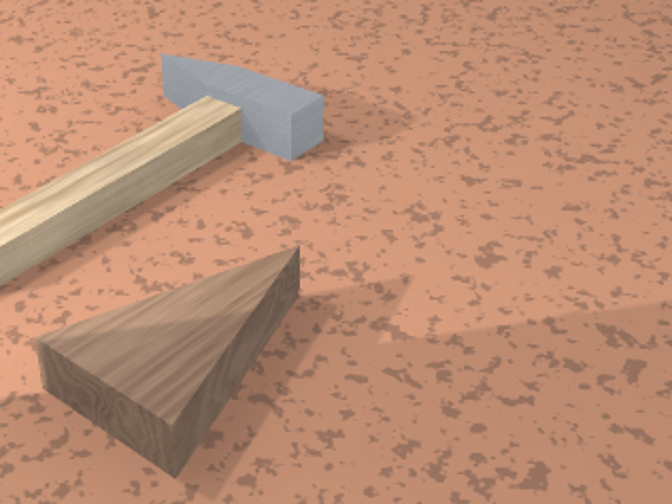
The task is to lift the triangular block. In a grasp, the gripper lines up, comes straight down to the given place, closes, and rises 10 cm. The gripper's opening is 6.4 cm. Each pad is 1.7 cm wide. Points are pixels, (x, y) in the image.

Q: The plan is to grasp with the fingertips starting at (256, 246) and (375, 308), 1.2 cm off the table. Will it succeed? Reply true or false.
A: true
